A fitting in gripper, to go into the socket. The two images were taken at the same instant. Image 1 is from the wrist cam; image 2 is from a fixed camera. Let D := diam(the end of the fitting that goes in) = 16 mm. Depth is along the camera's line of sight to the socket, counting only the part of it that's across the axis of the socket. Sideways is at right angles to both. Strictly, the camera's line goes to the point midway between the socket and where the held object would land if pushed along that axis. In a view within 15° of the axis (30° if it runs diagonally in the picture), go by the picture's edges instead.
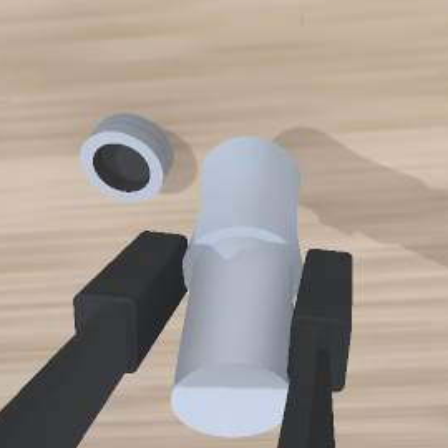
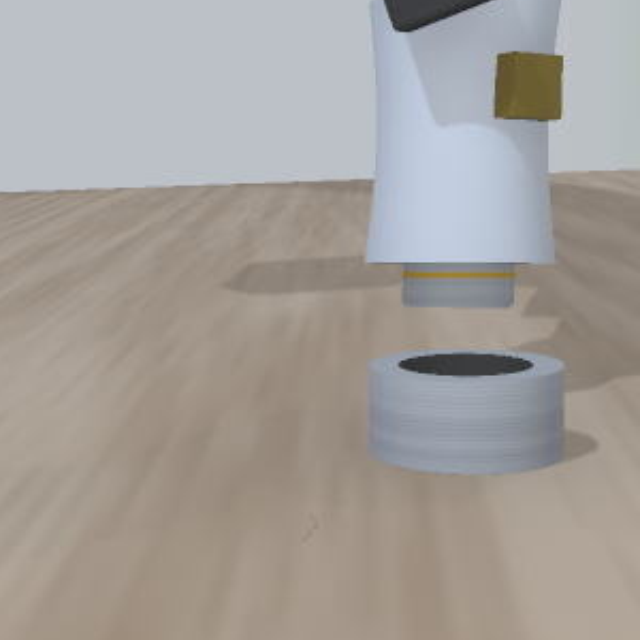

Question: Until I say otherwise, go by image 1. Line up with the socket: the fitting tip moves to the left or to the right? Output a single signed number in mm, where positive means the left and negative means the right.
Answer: 31.9
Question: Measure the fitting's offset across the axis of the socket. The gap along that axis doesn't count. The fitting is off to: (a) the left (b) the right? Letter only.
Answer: b
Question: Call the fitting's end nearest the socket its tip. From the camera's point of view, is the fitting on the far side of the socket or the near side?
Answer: The near side
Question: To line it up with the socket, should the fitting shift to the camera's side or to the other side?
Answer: the other side
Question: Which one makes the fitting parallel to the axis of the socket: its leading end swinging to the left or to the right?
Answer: right
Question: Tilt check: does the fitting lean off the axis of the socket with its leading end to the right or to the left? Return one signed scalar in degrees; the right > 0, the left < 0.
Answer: -7
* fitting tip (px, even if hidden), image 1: (252, 167)
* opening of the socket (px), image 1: (121, 168)
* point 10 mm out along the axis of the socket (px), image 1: (109, 187)
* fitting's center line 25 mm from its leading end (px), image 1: (248, 220)
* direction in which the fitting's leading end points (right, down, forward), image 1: [-0.10, -0.65, 0.75]
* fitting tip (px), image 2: (457, 306)
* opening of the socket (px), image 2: (464, 364)
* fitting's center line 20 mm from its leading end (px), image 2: (460, 173)
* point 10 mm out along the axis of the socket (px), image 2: (464, 286)
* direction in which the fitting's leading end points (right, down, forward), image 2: [-0.01, 1.00, 0.04]
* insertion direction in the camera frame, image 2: [0.05, 0.99, 0.15]
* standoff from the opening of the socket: 1.9 mm
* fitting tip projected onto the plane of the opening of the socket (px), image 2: (457, 318)
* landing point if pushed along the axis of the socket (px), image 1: (253, 164)
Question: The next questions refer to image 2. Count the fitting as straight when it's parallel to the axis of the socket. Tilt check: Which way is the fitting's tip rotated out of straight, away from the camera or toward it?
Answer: The tip is rotated 7° toward the camera.
